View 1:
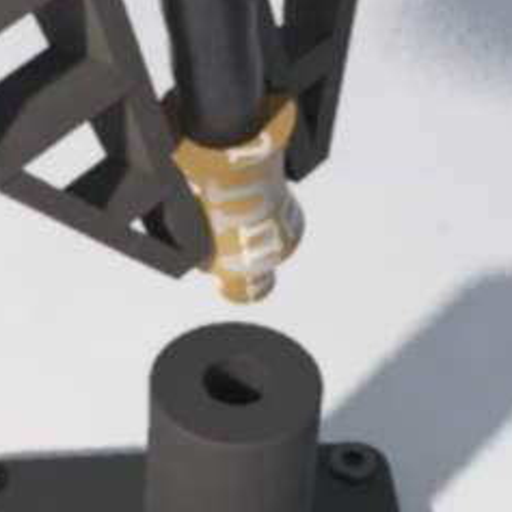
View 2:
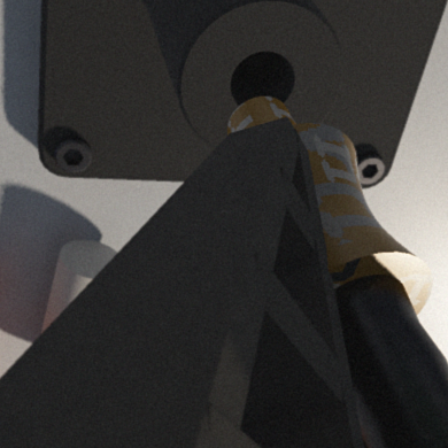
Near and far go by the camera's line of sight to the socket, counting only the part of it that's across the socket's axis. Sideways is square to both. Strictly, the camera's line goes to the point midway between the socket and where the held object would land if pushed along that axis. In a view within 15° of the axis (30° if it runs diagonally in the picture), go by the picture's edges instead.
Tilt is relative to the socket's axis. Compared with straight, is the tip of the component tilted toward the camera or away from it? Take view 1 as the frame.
The tip is tilted 9.0° away from the camera.
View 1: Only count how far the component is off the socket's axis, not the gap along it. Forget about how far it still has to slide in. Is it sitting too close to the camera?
No
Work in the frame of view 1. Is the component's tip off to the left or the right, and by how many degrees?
The right, 7.3°
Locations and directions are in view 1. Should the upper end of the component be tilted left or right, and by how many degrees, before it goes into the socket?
Right, 7.3 degrees
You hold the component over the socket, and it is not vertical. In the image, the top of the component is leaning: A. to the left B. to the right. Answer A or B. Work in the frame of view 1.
A
